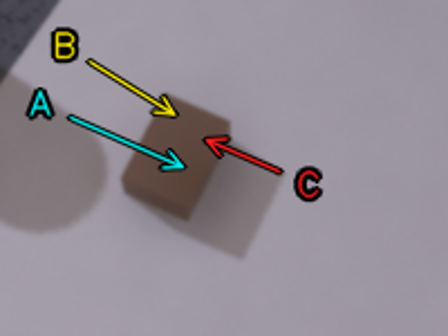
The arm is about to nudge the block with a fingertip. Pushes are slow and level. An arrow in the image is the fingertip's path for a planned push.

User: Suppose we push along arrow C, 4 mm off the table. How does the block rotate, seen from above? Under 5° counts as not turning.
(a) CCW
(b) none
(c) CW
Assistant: a

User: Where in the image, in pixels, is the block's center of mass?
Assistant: (176, 157)

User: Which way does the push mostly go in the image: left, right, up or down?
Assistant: left
